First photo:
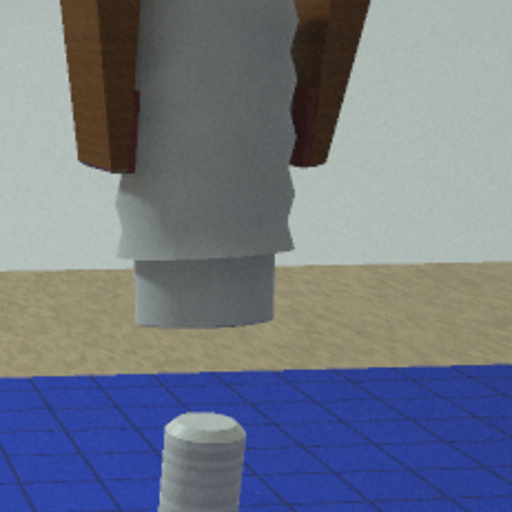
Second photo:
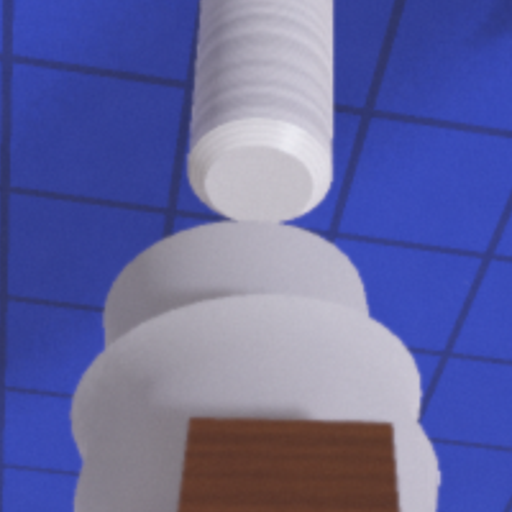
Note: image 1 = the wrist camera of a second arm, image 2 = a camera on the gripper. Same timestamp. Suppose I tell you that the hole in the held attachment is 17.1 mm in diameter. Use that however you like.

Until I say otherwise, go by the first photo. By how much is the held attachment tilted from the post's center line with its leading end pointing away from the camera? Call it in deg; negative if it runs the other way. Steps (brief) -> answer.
If it were straight, the held attachment would be seen about 77° from end-on
It's seen about 83° from end-on
Its rear end leans 83 - 77 = 6° further from the camera, so its leading end points nearer to the camera
Final answer: -6
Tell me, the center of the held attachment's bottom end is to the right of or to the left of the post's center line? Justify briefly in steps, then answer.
Leading end at (203, 320), post at (206, 421)
Gap along the axis ≈ 21.0 mm
Pushed straight on, it lands at (194, 425)
Its miss has a component of 11.2 px to the left
Scale that way ≈ 5.17 px/mm
Offset = 11.2 / 5.17 = 2.2 mm
Final answer: left
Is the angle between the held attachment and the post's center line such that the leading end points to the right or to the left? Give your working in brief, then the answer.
Leading end at (203, 320)
50 mm back along its center line: (203, 43)
If it were straight, that would be at (228, 41)
The difference has a component of 25.0 px to the left
At about 5.72 px/mm, that's 25.0 / 5.72 = 4.4 mm
Its rear end leans asin(4.4 / 50) = 5° that way, so its leading end points to the right
Final answer: right
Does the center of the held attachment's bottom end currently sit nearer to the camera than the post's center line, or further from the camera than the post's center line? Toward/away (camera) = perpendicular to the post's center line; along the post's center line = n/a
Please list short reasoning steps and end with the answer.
The first photo: leading end at (203, 320), post at (206, 421)
The second photo: leading end at (235, 313), post at (259, 186)
Let g be the gap along the axis, d the offset away from the first photo's camera, and s the offset to the right in the first photo
s ≈ -2.2 mm
In the first photo it looks 19.1 mm out along the axis: 0.96 g + 0.29 d = 19.1
In the second photo it looks -1.8 mm across the axis (right is positive): 0.89 d - 0.45 s = -1.8
Solving: g = 20.8 mm, d = -3.1 mm
Final answer: nearer
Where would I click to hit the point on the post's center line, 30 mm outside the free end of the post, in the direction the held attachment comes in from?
(219, 270)
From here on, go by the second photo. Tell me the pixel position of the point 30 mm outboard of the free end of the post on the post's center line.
(249, 407)
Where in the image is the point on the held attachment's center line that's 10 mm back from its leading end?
(244, 391)
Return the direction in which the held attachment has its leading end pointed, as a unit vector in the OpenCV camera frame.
[-0.11, -0.81, 0.57]
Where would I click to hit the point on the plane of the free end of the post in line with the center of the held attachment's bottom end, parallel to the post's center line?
(242, 162)
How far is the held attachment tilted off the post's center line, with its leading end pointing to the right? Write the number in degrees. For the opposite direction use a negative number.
-8
